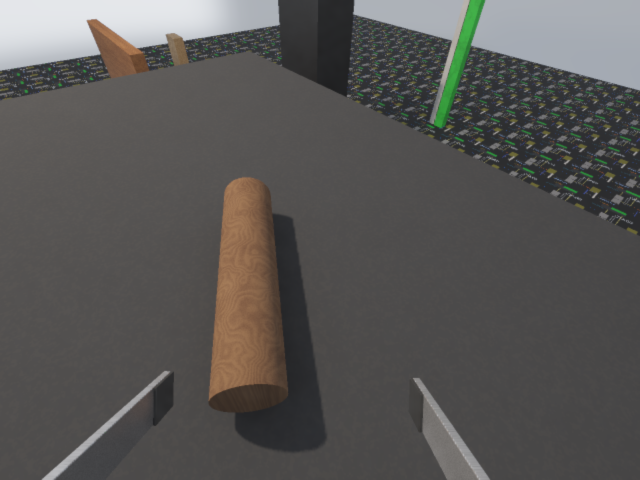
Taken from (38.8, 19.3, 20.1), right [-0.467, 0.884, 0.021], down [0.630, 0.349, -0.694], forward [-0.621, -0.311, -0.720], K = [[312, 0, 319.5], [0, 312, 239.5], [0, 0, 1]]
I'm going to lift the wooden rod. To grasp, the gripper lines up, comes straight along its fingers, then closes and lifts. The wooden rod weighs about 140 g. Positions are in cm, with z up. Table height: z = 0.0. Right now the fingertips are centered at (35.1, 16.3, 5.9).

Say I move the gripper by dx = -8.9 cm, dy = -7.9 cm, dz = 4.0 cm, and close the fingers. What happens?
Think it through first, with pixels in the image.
Open fingertips: (167, 158) and (338, 163)
Their height above the table: 10.0 cm
Way in: clear.
Between the pads: nothing. They close 7.5 cm to the side of it.
Answer: The fingers miss it, and close on air.
